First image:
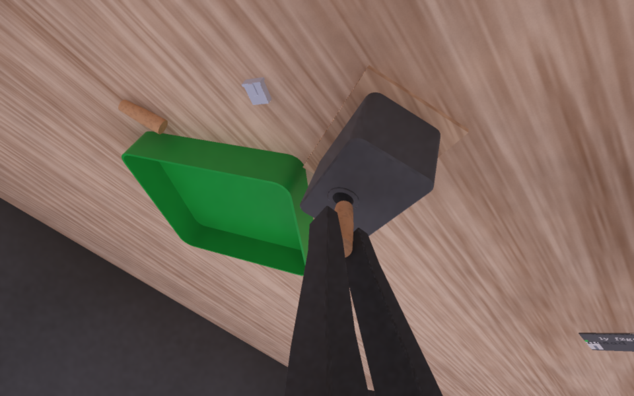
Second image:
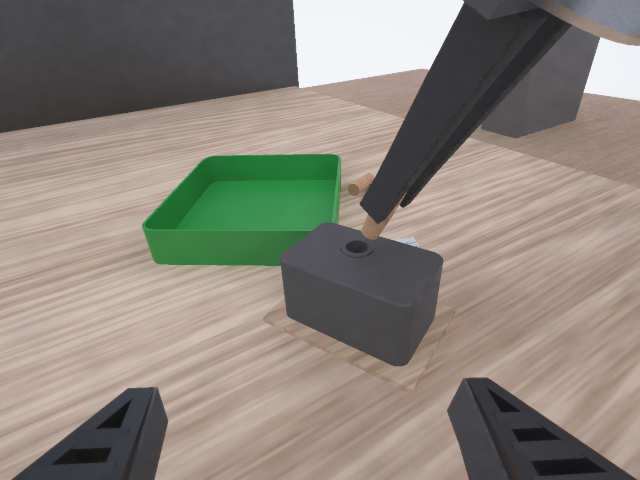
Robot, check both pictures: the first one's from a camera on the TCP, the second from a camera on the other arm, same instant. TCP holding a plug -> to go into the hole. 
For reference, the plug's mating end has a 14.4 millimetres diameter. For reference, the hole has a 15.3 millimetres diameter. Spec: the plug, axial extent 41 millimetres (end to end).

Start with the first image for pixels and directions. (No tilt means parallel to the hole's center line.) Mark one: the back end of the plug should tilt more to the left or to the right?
left
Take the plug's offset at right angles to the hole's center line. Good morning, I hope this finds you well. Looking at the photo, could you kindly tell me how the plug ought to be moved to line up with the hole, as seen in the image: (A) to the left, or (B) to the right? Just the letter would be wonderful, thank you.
A
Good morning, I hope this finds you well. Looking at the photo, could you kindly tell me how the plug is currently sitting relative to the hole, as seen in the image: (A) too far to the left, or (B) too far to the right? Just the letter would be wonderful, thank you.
B
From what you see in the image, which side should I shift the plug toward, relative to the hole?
The left
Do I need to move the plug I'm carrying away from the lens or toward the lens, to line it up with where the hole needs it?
I need to move it away from the lens.
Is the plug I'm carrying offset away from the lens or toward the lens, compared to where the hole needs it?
It's offset toward the lens.
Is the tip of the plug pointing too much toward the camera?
No
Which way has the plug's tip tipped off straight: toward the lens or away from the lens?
Away from the lens, by 22°.
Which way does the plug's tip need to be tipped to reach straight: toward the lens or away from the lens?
Toward the lens, by 22°.
